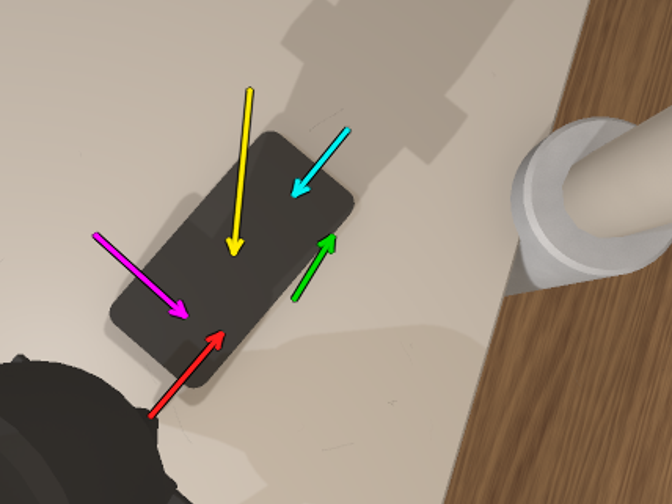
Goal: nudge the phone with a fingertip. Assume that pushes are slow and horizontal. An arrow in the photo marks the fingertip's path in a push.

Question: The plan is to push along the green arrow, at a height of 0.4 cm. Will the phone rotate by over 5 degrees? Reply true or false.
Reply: false
